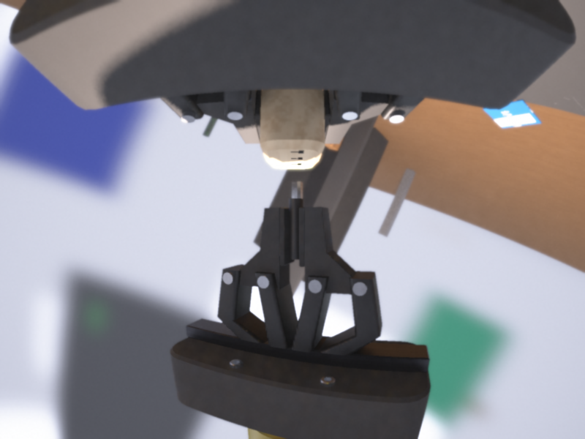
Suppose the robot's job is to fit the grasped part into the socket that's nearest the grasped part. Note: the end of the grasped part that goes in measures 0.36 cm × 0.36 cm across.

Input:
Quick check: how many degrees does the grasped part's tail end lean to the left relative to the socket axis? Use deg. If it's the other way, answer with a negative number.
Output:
+0.3
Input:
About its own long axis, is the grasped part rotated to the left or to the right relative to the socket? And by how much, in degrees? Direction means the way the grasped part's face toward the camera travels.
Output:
Can't tell exactly from this view: somewhere between 49.0° left and 1.0° left. I'd look again from closer, or from another side.
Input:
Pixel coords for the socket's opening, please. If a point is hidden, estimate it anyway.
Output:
[296, 164]
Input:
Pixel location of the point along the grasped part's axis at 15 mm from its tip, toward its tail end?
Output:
[296, 222]
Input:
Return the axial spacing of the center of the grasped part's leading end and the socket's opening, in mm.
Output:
7.2
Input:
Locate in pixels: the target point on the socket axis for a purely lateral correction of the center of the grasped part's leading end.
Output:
[296, 182]
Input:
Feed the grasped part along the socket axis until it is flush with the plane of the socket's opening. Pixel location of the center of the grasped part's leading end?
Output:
[296, 162]
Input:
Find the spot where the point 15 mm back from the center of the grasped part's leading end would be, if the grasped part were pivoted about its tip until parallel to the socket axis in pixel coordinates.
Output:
[296, 222]
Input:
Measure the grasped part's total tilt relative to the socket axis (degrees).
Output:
0.3
